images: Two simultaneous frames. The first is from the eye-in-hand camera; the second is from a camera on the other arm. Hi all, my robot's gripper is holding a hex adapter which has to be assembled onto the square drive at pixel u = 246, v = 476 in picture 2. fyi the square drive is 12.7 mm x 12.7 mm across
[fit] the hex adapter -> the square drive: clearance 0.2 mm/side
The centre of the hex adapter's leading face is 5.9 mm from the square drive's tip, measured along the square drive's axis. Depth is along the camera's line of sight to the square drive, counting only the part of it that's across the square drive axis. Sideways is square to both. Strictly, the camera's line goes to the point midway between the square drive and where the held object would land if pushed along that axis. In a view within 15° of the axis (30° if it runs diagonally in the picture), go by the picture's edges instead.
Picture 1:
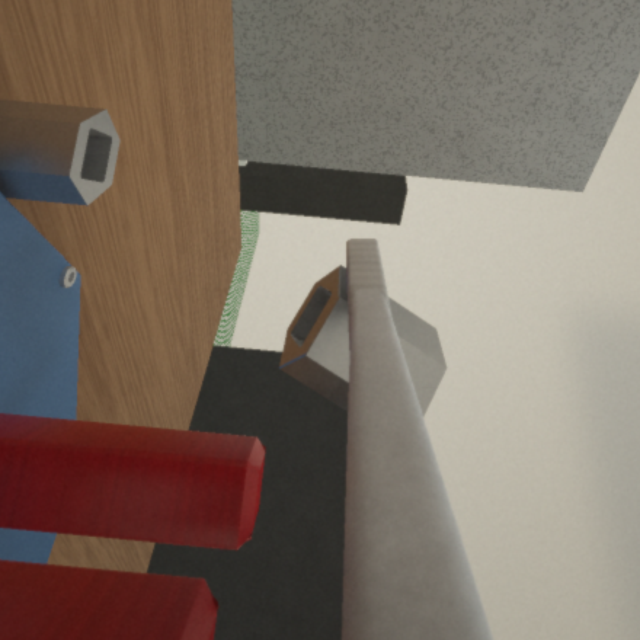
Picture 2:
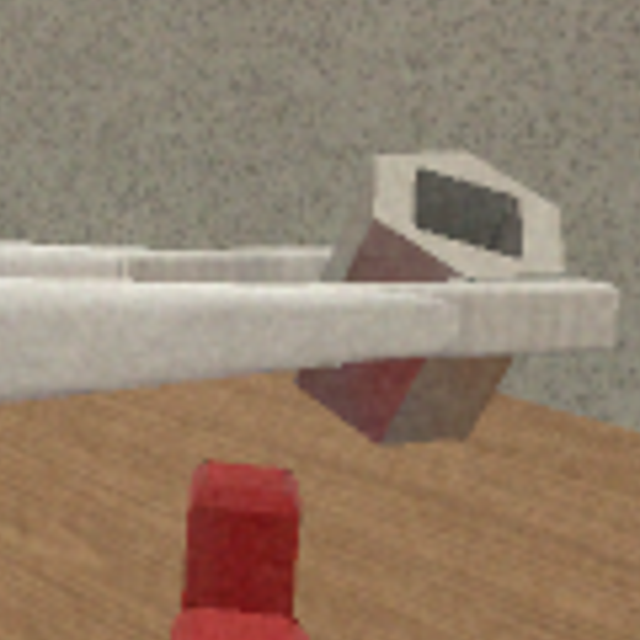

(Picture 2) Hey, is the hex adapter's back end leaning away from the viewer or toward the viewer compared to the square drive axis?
toward
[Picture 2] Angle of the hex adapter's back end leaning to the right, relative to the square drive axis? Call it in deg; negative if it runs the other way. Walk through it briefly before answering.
Leading end at x=380, y=379
20 mm back along its center line: x=438, y=267
If it were straight, that would be at x=393, y=230
The difference has a component of 45.0 px to the right
At about 8.32 px/mm, that's 45.0 / 8.32 = 5.4 mm
Its back end leans asin(5.4 / 20) = 16° that way, so its leading end points to the left
Answer: 16
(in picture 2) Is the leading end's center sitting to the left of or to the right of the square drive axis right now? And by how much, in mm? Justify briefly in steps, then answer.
Leading end at x=380, y=379, square drive at x=246, y=476
Gap along the axis ≈ 5.9 mm
Pushed straight on, it lands at x=377, y=422
Its miss has a component of 125.9 px to the right
Scale that way ≈ 8.31 px/mm
Offset = 125.9 / 8.31 = 15.2 mm
Answer: right, 15.2 mm
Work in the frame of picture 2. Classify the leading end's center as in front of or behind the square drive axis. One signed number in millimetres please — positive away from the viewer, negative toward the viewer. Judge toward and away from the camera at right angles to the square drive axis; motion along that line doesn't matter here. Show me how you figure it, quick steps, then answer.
Picture 2: leading end at x=380, y=379, square drive at x=246, y=476
Picture 1: leading end at x=310, y=314, square drive at x=259, y=489
Let g be the gap along the axis, d the offset away from picture 2's camera, and s the offset to the right in picture 2
s ≈ 15.1 mm
In picture 2 it looks 14.4 mm out along the axis: 0.95 g + 0.31 d - 0.01 s = 14.4
In picture 1 it looks -32.4 mm across the axis (down is positive): -0.94 d - 0.33 s = -32.4
Solving: g = 5.8 mm, d = 29.2 mm
Answer: 29.2
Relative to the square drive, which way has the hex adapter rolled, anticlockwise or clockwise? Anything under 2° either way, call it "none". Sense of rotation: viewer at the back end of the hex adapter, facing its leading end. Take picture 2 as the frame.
none
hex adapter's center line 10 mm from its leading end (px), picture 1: x=345, y=337
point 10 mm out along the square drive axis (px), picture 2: x=252, y=394
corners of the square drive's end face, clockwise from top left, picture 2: x=202, y=458, x=291, y=467, x=292, y=495, x=199, y=485
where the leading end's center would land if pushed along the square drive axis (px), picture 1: x=285, y=311
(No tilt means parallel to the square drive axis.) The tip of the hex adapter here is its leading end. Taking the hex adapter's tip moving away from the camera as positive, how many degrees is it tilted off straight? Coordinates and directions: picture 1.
-22°
